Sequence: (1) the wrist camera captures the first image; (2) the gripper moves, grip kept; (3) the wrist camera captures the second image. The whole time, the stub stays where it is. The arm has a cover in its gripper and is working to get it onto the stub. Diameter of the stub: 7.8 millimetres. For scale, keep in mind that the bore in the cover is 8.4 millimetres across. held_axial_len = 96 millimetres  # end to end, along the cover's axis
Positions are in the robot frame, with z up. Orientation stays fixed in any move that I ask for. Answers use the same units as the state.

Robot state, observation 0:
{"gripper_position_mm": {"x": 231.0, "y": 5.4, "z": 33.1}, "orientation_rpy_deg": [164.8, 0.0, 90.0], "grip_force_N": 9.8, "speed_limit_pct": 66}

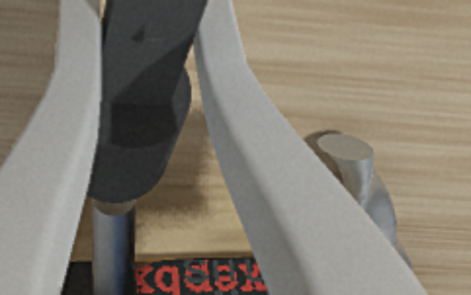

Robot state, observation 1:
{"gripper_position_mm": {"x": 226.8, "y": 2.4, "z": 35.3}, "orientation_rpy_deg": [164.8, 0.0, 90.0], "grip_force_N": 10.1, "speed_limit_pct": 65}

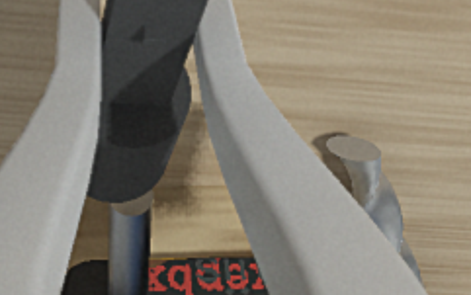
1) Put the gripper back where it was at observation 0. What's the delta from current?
{"x": 4.2, "y": 3.0, "z": -2.2}
